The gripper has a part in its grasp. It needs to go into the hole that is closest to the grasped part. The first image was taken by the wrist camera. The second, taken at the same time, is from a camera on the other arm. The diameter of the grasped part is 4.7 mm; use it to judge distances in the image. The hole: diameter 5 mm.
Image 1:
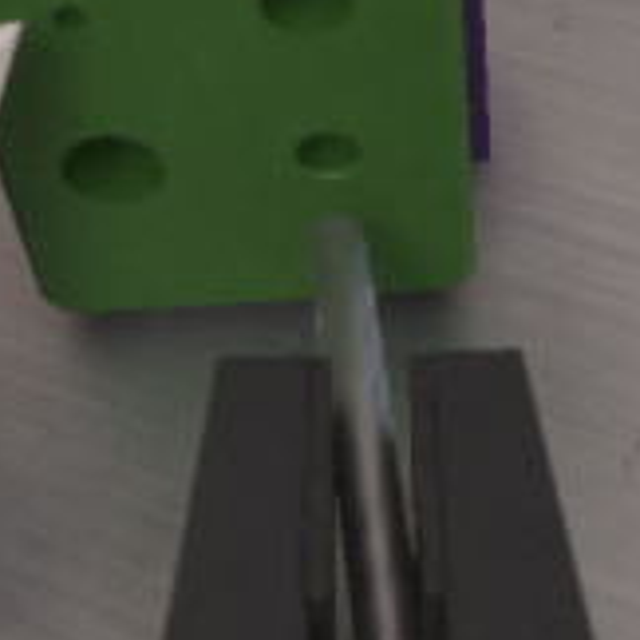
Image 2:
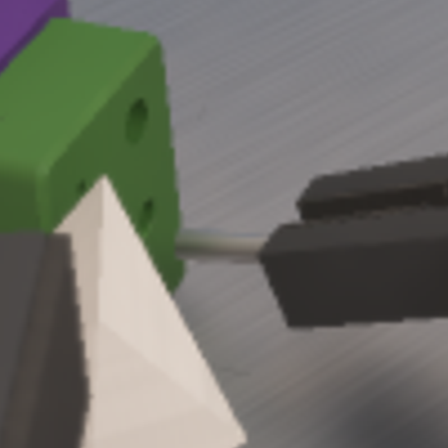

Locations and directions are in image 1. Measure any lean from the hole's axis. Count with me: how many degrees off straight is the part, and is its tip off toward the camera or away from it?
6 degrees, away from the camera.
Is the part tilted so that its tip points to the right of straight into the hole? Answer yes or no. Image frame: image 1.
no
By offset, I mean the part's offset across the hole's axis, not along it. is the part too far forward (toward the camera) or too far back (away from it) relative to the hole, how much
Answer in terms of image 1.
too far back, 4.1 mm
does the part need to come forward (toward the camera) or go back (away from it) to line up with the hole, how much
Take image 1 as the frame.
forward, 4.1 mm
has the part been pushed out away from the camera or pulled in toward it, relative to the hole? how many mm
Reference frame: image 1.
pushed out away from the camera, 4.1 mm
